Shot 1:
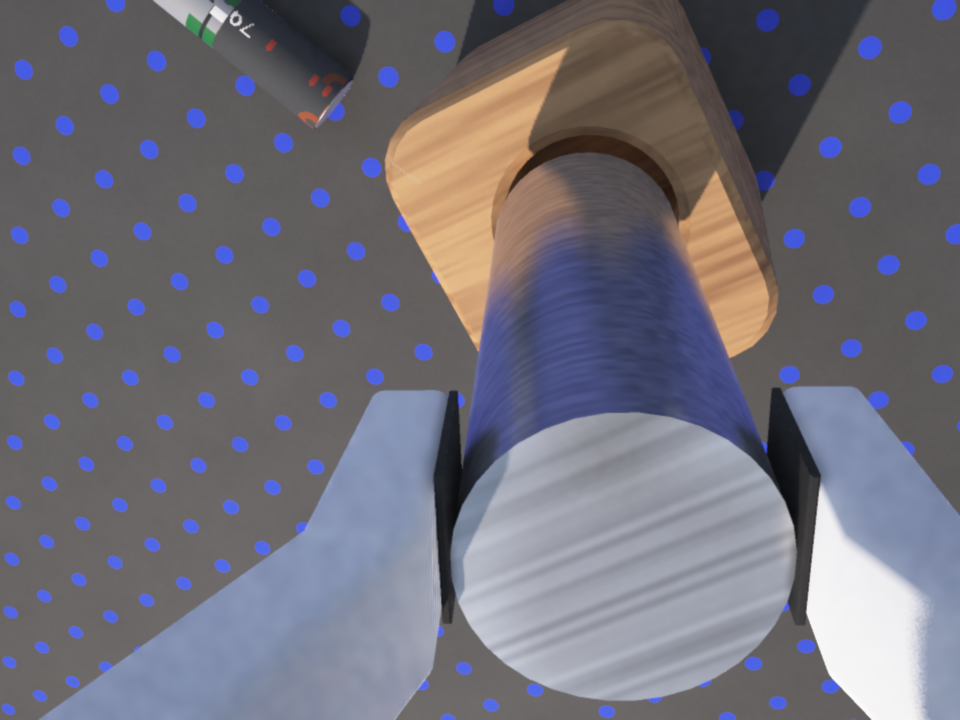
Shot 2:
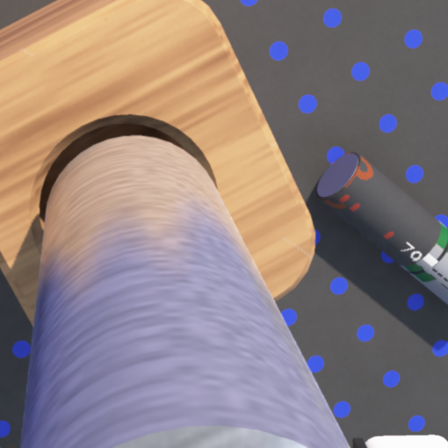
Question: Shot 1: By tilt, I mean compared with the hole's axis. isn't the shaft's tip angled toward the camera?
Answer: no
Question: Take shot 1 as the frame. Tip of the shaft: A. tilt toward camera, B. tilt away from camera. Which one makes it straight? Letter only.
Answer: A
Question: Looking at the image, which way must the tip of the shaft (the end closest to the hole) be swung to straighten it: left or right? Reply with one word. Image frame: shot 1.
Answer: right
